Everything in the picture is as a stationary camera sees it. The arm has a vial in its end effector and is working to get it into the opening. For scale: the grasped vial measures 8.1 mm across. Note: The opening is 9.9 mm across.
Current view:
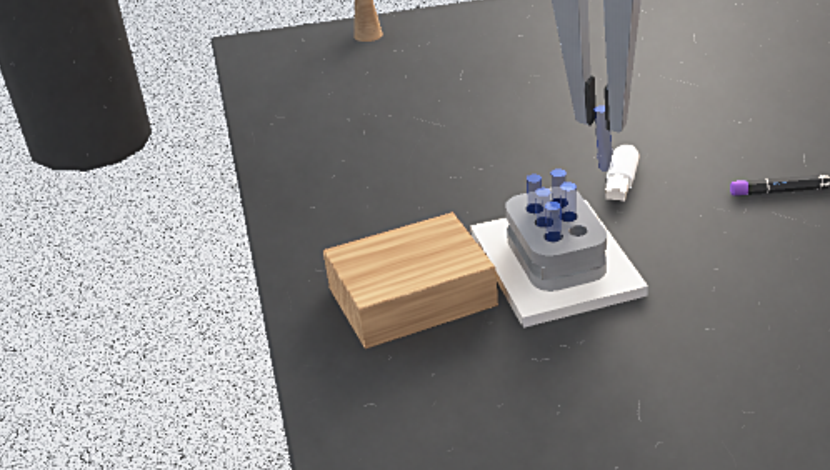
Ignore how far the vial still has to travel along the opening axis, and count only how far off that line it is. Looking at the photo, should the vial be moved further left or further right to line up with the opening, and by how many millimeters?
Further left, 14.9 mm

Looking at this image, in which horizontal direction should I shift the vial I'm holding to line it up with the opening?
To the left.

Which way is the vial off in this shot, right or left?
It's off to the right.

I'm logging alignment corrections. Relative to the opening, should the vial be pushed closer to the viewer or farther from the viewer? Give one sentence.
It should be pushed closer to the viewer.

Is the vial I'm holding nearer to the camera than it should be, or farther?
It's farther than it should be.

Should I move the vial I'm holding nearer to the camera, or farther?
I should move it nearer.

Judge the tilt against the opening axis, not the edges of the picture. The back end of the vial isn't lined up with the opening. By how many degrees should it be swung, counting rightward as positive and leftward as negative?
+4°

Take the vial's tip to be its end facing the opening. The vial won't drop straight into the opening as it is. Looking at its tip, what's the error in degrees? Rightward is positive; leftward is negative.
+4°

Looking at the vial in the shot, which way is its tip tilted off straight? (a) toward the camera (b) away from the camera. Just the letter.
a

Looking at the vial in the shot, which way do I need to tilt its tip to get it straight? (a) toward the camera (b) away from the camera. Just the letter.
b

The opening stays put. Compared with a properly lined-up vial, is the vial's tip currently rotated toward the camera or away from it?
The tip is rotated 4° toward the camera.
